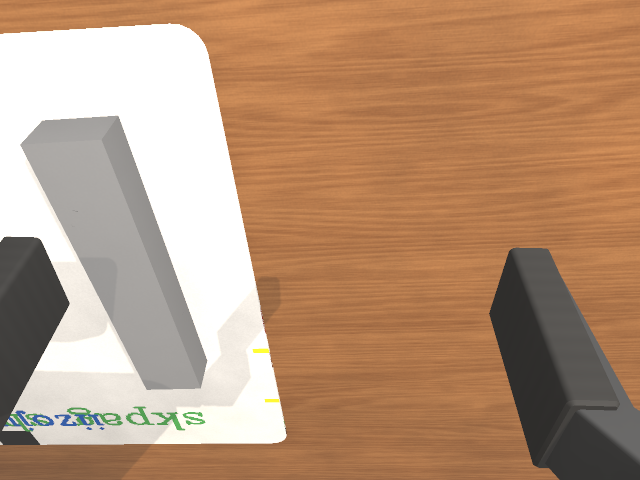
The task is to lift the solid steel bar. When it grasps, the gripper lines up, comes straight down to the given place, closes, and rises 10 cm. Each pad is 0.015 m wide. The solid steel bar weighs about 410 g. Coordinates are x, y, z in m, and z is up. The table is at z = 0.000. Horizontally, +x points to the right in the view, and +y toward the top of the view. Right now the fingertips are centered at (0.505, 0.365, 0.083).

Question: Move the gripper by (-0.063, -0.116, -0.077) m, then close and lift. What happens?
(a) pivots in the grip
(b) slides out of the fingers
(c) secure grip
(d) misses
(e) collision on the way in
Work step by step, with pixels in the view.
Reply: Open fingertips: (74, 336) and (257, 341)
Their height above the table: 0.006 m
Way in: clear.
The fingers overlap it by 0.010 m from their tips.
Width at the pads: 0.026 m
Once gripped, the pads press on it about 5° from head-on.
Weight: about 410 g
Center of mass: (135, 277), 0.041 m horizontally from the middle of where it's gripped
The pads can hold that.
Answer: c

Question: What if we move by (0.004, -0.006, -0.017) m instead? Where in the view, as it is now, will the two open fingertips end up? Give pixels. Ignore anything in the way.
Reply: (116, 240) and (491, 249)

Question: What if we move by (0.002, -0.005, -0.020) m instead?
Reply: (109, 225) and (479, 233)
